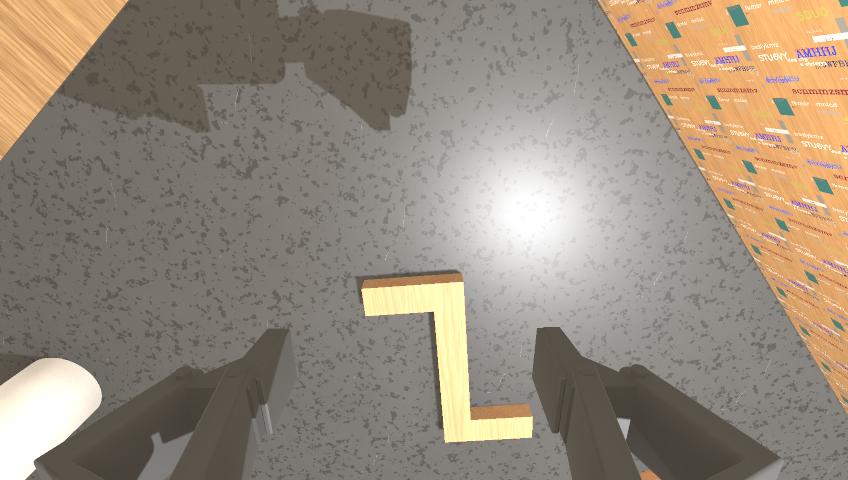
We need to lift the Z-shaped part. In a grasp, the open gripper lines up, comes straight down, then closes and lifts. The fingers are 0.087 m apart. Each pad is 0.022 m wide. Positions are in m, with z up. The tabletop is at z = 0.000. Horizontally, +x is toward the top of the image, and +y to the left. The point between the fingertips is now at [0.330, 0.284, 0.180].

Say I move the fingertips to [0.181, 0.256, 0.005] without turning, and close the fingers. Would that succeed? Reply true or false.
true
